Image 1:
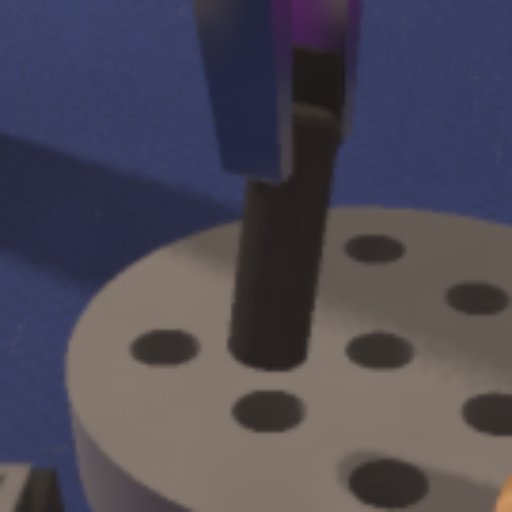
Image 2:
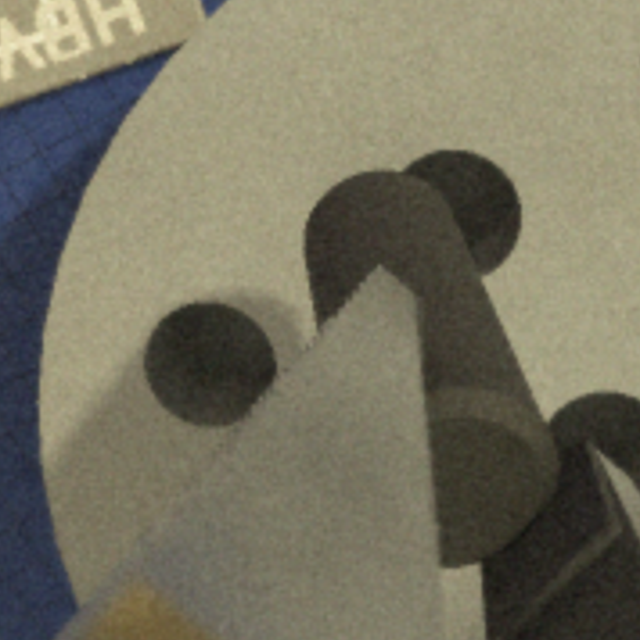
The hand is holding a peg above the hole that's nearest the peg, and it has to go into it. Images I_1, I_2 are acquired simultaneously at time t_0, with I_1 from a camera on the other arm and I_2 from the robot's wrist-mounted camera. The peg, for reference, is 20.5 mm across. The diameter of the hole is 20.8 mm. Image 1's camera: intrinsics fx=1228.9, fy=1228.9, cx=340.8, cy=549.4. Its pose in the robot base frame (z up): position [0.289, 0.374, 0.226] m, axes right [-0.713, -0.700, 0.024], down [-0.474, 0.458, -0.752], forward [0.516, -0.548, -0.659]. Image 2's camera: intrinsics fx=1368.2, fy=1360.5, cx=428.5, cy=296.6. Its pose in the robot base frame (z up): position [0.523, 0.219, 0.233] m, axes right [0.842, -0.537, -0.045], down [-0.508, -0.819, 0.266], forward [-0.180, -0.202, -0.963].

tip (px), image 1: x=266, y=360
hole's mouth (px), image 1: x=269, y=410
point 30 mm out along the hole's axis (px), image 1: x=267, y=314
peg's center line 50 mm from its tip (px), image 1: x=292, y=161
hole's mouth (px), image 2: x=452, y=217
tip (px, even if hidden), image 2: x=378, y=236
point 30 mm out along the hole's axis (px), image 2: x=446, y=266
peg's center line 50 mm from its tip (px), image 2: x=436, y=427
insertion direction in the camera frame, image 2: [0.04, -0.27, 0.96]
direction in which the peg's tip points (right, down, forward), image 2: [-0.15, -0.43, 0.89]
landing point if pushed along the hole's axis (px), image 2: x=390, y=203
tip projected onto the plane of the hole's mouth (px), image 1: x=267, y=431
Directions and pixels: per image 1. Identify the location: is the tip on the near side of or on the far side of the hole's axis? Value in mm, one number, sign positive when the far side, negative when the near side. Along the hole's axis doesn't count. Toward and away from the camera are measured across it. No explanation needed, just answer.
-9.5
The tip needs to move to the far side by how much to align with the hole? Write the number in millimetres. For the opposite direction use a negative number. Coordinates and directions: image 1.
9.5
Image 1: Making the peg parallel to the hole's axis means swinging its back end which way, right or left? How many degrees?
left, 8°
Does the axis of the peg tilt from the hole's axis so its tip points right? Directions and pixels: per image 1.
no
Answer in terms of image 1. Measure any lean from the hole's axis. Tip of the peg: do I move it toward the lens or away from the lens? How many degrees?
Away from the lens, 13°
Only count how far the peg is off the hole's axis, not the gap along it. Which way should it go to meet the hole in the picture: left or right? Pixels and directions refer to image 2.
Right
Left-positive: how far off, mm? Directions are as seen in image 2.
9.3 mm
